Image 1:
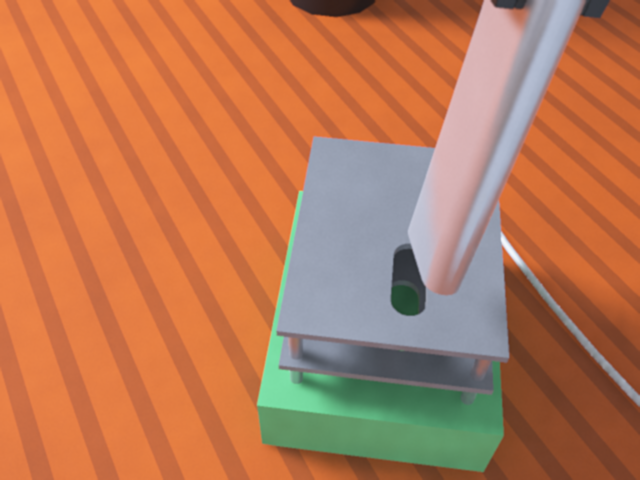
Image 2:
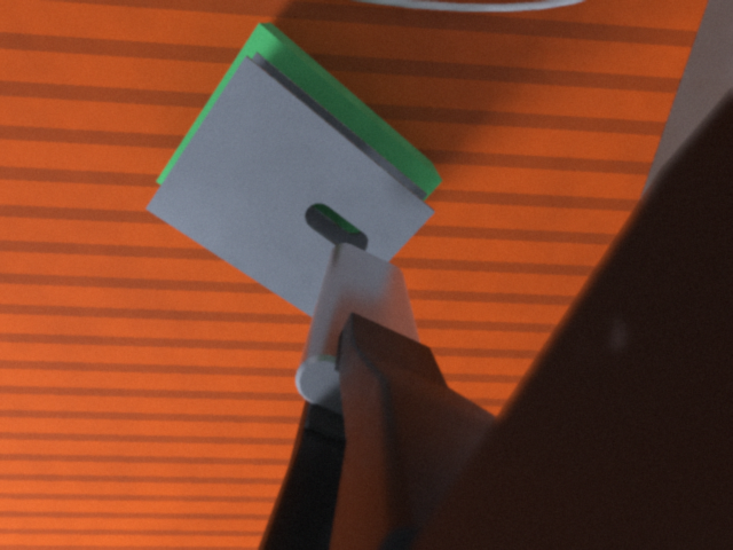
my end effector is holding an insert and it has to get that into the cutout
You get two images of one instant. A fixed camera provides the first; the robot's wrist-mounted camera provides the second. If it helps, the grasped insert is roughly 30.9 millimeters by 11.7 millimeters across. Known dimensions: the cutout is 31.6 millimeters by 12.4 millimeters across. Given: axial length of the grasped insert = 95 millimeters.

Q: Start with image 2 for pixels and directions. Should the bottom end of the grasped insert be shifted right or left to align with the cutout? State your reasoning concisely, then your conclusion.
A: Tip at [367, 267], cutout at [337, 230]
Gap along the axis ≈ 27.1 mm
Pushed straight in, it lands at [364, 239]
Its miss has a component of 27.7 px right
Scale that way ≈ 2.3 px/mm
Offset = 27.7 / 2.3 = 12.0 mm
Answer: left

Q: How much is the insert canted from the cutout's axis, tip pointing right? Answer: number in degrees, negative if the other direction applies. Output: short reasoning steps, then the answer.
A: Tip at [367, 267]
30 mm back along its center line: [367, 293]
If it were straight, that would be at [370, 308]
The difference has a component of 3.0 px left
At about 3.02 px/mm, that's 3.0 / 3.02 = 1.0 mm
Its rear end leans asin(1.0 / 30) = 2° that way, so its tip points right
Answer: 2

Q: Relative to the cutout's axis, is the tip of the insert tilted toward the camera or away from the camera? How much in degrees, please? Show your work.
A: Tip at [367, 267]
30 mm back along its center line: [367, 293]
If it were straight, that would be at [370, 308]
The difference has a component of 14.1 px toward the camera
At about 2.59 px/mm, that's 14.1 / 2.59 = 5.4 mm
Its rear end leans asin(5.4 / 30) = 10° that way, so its tip points away from the camera
Answer: away, 10°

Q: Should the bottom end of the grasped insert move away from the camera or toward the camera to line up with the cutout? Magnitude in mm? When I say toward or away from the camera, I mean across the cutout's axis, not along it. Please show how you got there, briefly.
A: Image 2: tip at [367, 267], cutout at [337, 230]
Image 1: tip at [432, 259], cutout at [409, 278]
Let g be the gap along the axis, d the offset away from image 2's camera, and s the offset to the right in image 2
s ≈ 12.1 mm
In image 2 it looks 13.8 mm out along the axis: 0.39 g + 0.92 d - 0.07 s = 13.8
In image 1 it looks 7.1 mm out along the axis: 0.6 g - 0.58 d - 0.55 s = 7.1
Solving: g = 27.2 mm, d = 4.4 mm
Answer: toward, 4.4 mm

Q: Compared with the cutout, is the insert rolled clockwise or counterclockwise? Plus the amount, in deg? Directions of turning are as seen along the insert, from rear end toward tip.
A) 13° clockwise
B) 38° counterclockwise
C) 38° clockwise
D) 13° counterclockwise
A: D

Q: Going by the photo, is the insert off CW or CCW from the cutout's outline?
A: It's off 13° CCW.

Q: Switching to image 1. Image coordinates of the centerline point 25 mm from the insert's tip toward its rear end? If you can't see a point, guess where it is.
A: [456, 197]

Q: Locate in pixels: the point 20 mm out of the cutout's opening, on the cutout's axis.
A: [417, 242]

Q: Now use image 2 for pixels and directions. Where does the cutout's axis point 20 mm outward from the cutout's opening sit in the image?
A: [336, 249]

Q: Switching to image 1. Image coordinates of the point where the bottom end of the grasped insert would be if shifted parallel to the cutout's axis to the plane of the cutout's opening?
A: [420, 308]

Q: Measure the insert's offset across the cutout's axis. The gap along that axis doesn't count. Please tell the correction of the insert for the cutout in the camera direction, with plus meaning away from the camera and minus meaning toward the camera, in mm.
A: +11.4 mm
